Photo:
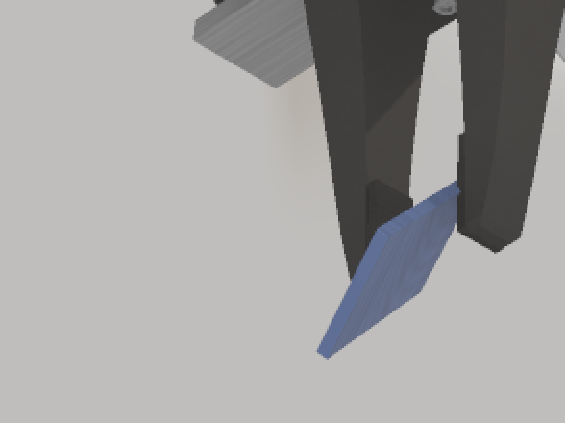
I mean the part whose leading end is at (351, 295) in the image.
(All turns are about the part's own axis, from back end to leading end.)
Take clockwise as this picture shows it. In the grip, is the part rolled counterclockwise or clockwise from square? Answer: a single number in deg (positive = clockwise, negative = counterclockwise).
-31
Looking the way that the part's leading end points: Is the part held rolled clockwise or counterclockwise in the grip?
Clockwise
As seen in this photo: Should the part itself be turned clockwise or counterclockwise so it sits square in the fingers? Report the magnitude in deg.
Clockwise, 31°
